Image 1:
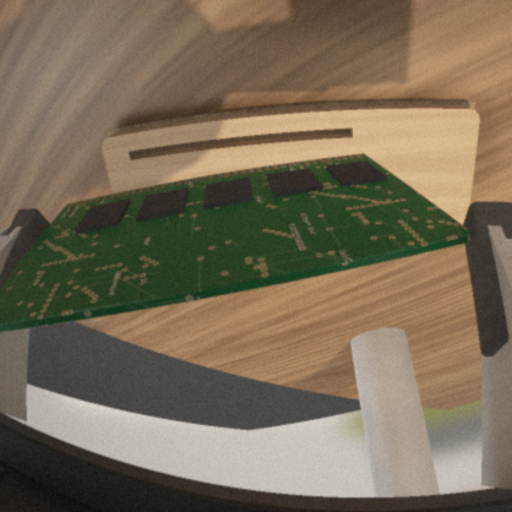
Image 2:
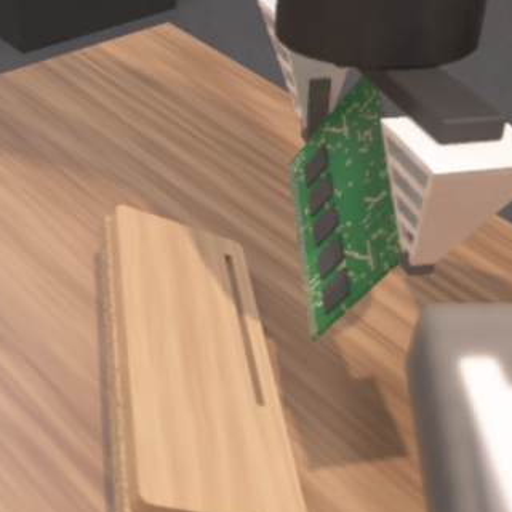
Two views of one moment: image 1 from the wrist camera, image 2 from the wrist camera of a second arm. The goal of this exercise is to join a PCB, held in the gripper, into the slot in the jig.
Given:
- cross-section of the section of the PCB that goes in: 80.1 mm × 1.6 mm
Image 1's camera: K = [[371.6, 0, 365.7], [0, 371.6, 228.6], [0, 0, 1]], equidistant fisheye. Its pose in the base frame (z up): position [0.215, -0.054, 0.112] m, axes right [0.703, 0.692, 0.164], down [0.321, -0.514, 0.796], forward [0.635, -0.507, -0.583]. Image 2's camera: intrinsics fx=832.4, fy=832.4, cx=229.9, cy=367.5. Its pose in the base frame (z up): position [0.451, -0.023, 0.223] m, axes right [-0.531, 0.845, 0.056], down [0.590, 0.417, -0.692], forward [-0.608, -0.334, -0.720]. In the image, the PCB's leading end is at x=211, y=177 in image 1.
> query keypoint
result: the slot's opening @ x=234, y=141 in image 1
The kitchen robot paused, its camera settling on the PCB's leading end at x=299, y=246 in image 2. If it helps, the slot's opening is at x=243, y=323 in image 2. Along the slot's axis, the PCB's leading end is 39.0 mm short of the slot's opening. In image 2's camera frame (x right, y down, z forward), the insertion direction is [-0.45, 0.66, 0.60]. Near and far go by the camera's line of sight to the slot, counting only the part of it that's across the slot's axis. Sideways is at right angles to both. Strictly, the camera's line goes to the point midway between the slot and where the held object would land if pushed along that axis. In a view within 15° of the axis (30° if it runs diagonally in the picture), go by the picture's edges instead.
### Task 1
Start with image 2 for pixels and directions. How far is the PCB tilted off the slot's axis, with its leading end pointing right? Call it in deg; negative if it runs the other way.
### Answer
-7

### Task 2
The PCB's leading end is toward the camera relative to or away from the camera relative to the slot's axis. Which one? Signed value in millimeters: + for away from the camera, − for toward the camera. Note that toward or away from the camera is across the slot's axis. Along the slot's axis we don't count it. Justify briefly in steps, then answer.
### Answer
Image 2: leading end at x=299, y=246, slot at x=243, y=323
Image 1: leading end at x=211, y=177, slot at x=234, y=141
Let g be the gap along the axis, d the offset away from image 2's camera, and s the offset to the right in image 2
s ≈ 1.6 mm
In image 2 it looks 32.9 mm out along the axis: 0.83 g + 0.56 d = 32.9
In image 1 it looks -1.1 mm across the axis (right is positive): -1.0 d - 0.07 s = -1.1
Solving: g = 39.0 mm, d = 1.0 mm
Final answer: 1.0

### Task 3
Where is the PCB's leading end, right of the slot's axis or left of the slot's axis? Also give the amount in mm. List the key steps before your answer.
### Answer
Leading end at x=299, y=246, slot at x=243, y=323
Gap along the axis ≈ 39.0 mm
Pushed straight in, it lands at x=247, y=324
Its miss has a component of 4.3 px right
Scale that way ≈ 2.68 px/mm
Offset = 4.3 / 2.68 = 1.6 mm
Final answer: right, 1.6 mm

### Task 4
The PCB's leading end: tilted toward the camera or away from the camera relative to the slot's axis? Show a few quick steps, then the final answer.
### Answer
Leading end at x=299, y=246
30 mm back along its center line: x=352, y=190
If it were straight, that would be at x=346, y=177
The difference has a component of 5.1 px toward the camera
At about 1.22 px/mm, that's 5.1 / 1.22 = 4.2 mm
Its back end leans asin(4.2 / 30) = 8° that way, so its leading end points away from the camera
Final answer: away

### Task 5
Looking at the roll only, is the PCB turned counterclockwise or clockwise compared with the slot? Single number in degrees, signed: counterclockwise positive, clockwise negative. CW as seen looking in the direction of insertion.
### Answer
0
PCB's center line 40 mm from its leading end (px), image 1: x=208, y=258
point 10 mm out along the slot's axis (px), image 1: x=230, y=150
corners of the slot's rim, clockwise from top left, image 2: x=224, y=253, x=231, y=255, x=265, y=406, x=256, y=404
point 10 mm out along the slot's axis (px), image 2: x=255, y=304
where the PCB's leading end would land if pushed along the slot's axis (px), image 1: x=234, y=136

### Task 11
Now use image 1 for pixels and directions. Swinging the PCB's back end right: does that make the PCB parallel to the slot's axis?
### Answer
no

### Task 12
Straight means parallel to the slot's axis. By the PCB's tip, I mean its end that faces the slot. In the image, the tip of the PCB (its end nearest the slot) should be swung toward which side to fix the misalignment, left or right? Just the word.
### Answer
right
